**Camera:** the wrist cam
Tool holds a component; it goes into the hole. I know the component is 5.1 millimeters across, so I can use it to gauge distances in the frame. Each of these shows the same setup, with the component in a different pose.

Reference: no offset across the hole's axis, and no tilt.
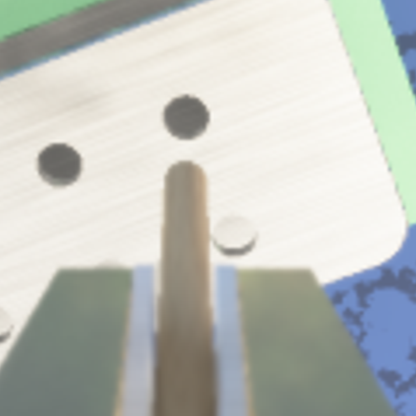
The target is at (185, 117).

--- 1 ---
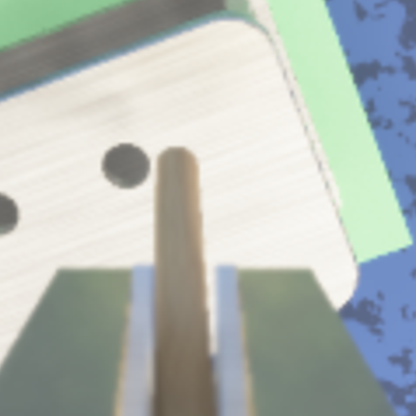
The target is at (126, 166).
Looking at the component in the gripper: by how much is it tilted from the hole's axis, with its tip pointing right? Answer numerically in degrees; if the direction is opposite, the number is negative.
-1
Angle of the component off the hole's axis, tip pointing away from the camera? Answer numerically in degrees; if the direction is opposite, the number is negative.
0
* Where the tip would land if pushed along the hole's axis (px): (177, 121)

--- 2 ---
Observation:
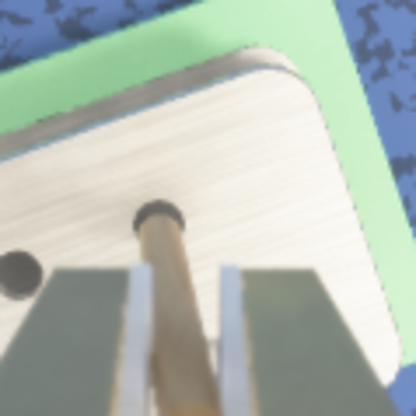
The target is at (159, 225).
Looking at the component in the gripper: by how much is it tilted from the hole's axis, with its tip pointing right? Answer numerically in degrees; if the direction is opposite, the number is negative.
-3
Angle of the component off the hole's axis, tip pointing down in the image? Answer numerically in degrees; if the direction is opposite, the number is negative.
0
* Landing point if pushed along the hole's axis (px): (160, 225)

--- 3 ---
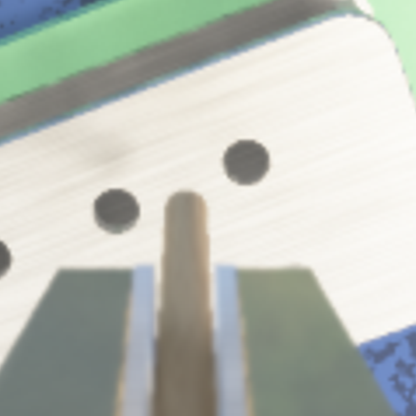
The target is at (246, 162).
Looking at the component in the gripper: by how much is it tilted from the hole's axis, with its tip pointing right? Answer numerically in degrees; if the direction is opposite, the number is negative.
0
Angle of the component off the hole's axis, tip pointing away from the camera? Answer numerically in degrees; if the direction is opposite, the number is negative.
3
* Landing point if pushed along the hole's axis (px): (186, 164)

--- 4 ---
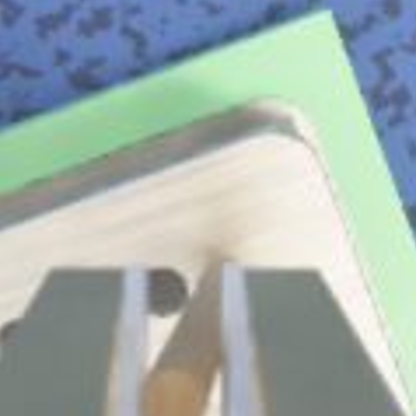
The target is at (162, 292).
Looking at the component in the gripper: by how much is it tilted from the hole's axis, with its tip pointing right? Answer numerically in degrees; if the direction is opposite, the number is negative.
4
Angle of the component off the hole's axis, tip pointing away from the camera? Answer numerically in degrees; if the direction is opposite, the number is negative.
8
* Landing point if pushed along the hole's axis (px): (224, 275)

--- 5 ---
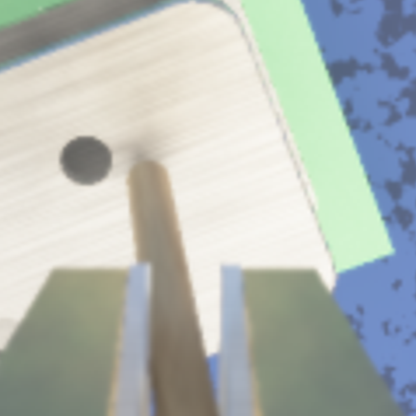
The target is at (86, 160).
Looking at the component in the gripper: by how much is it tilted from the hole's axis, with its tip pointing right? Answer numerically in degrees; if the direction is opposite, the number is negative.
-4
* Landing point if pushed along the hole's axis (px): (148, 165)

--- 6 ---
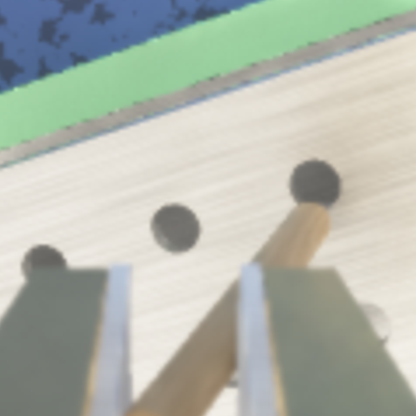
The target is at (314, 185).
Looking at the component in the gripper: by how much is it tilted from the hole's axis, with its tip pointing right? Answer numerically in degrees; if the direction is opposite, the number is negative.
1
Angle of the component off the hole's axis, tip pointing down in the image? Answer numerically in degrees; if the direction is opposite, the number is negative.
0
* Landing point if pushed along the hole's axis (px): (315, 213)

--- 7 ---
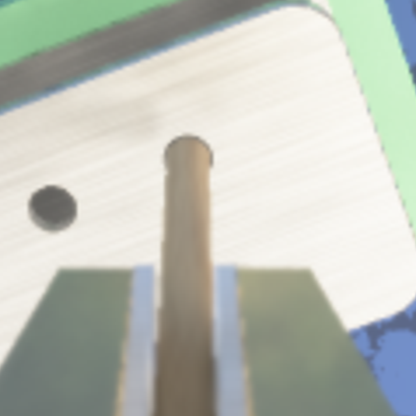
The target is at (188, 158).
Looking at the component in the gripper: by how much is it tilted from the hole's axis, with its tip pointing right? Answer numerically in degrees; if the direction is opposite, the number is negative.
0
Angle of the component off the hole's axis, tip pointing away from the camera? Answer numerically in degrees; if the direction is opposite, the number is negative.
-4
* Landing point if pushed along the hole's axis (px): (187, 128)
